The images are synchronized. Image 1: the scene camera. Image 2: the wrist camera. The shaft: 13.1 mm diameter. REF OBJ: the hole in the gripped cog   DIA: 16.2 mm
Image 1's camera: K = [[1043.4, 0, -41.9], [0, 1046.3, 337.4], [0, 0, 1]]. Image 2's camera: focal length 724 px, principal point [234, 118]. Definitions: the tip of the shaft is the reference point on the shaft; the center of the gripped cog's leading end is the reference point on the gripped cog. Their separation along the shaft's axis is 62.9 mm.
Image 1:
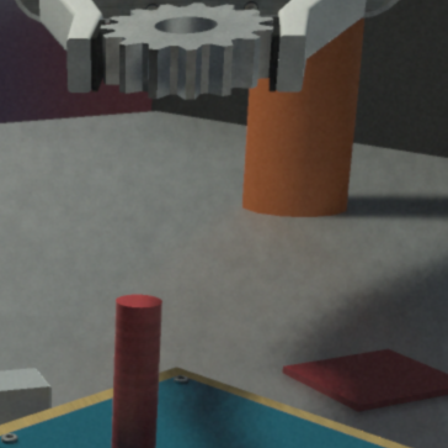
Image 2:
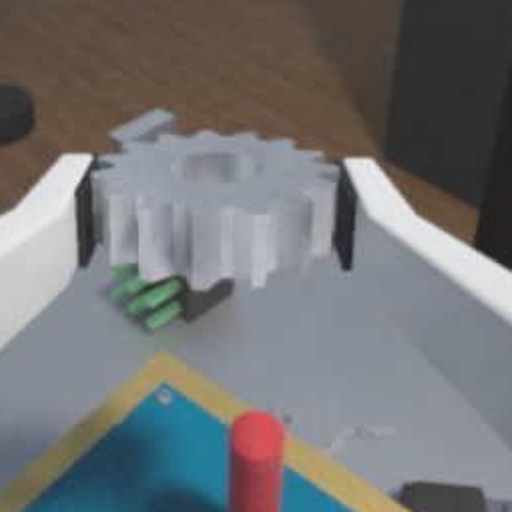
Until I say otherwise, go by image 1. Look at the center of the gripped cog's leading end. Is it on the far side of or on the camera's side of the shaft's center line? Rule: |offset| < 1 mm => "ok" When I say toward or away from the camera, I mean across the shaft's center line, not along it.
far side

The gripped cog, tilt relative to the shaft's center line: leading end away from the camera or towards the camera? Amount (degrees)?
away, 13°

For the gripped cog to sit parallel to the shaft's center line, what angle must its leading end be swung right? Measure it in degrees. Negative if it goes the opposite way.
-1
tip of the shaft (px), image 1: [139, 300]
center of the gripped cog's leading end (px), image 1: [184, 72]
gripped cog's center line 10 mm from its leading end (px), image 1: [185, 34]
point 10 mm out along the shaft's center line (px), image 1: [140, 266]
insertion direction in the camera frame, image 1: [0.02, 0.95, 0.32]
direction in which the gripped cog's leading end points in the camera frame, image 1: [0.08, 0.85, 0.52]
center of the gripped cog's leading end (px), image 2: [215, 230]
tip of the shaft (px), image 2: [256, 434]
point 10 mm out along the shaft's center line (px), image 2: [258, 404]
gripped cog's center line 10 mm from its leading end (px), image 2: [216, 179]
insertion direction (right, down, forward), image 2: [-0.01, 0.87, 0.49]
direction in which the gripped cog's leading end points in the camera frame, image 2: [-0.02, 0.96, 0.28]
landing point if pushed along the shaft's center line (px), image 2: [216, 450]
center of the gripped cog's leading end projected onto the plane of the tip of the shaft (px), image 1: [173, 298]

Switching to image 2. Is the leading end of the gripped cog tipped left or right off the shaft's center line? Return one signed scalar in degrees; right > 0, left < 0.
0
